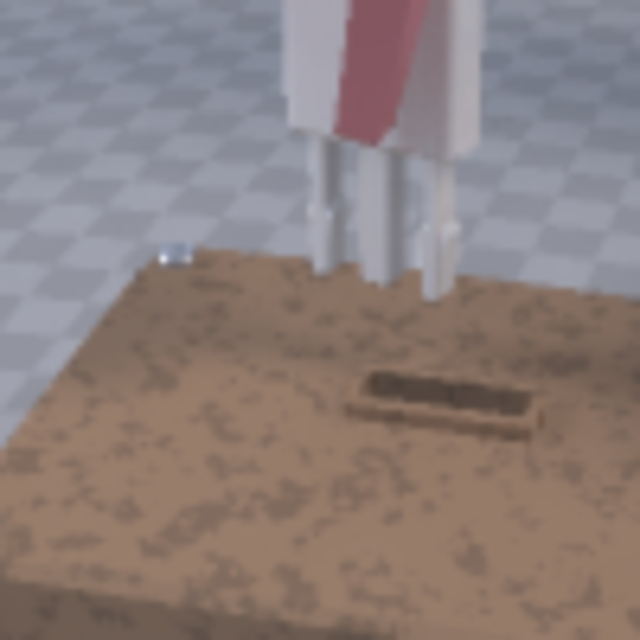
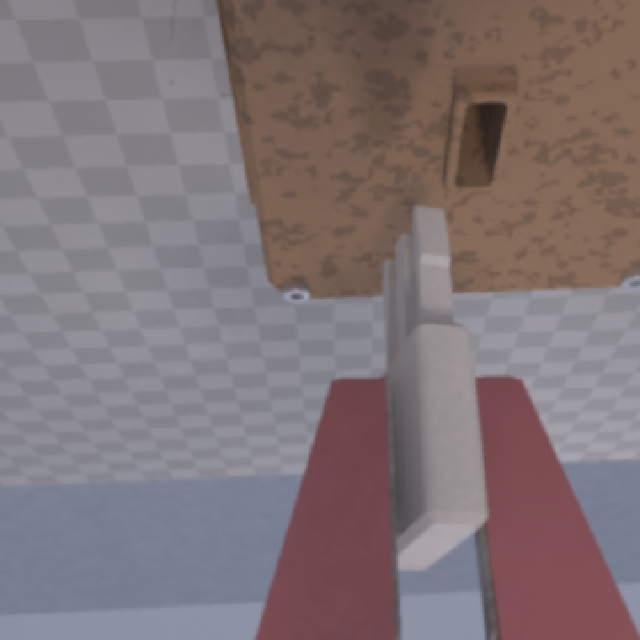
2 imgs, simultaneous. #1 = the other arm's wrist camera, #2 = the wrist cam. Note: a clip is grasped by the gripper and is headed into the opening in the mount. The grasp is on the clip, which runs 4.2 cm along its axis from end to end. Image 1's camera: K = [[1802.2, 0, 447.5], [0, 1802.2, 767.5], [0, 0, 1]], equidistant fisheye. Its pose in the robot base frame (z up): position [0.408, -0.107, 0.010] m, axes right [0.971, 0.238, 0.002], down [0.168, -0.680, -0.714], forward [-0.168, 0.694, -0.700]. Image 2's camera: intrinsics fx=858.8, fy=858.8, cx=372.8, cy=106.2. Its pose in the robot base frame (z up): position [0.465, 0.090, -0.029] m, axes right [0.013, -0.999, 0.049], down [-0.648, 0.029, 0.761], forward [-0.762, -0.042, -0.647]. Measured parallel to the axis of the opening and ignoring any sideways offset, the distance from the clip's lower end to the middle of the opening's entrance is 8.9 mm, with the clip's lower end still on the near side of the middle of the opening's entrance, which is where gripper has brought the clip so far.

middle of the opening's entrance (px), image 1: (445, 393)
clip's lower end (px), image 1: (383, 278)
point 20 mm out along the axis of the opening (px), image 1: (446, 244)
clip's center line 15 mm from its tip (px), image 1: (382, 165)
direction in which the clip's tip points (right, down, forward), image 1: [-0.01, 0.74, 0.68]
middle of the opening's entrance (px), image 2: (479, 147)
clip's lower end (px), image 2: (412, 238)
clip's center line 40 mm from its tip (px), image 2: (427, 528)
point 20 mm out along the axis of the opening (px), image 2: (499, 267)
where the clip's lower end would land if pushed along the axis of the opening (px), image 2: (408, 189)
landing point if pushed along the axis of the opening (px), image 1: (384, 340)

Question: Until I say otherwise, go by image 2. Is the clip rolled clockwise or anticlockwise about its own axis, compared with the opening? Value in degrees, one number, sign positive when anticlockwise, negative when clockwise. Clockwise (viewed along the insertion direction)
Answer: -15

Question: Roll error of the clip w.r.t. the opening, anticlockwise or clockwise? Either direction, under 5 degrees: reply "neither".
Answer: clockwise

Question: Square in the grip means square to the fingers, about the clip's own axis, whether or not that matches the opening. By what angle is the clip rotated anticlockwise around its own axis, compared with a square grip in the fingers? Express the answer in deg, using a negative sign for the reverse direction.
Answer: -15

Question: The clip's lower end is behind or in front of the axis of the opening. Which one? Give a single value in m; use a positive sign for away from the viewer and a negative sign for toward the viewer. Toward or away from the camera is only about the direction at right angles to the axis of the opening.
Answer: 0.0087
